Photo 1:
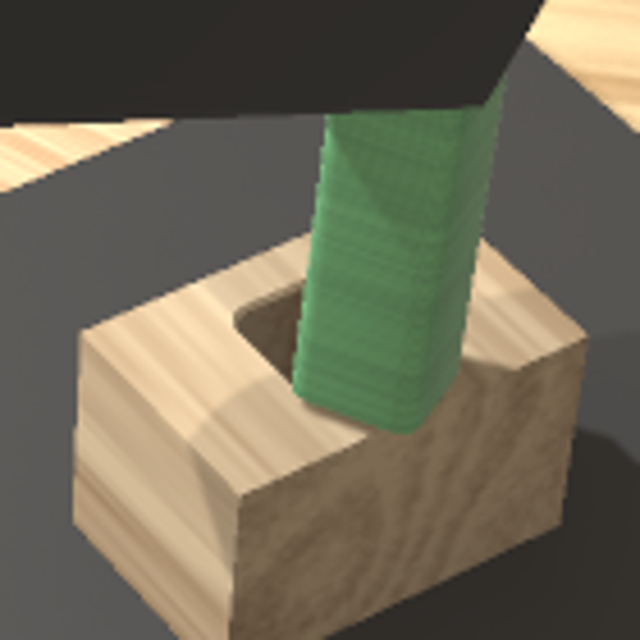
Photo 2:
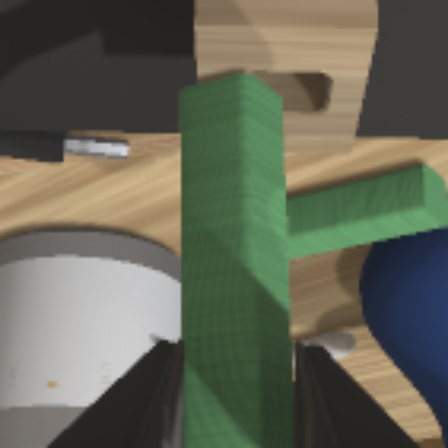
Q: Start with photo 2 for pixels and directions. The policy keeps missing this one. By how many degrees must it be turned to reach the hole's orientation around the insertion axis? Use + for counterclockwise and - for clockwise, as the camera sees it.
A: -29°

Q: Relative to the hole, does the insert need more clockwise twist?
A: Yes.

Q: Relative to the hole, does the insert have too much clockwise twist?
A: No.

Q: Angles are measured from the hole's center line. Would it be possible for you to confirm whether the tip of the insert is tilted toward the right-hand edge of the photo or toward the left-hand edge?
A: It is tilted toward the left-hand edge.

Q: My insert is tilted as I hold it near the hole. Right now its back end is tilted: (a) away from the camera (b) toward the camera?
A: a

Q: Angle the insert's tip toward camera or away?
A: away

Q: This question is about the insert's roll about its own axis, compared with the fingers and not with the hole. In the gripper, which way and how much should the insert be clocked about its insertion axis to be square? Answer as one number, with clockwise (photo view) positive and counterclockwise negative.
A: 29°

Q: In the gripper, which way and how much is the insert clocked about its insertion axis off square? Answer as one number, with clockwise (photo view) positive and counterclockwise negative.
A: -29°

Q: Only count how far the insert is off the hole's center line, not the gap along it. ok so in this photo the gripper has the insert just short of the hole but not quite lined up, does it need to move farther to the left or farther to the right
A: farther to the right

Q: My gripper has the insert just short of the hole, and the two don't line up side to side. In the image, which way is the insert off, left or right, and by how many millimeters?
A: Left, 8.1 mm

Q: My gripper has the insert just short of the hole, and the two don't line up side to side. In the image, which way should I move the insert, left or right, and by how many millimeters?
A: Right, 8.1 mm
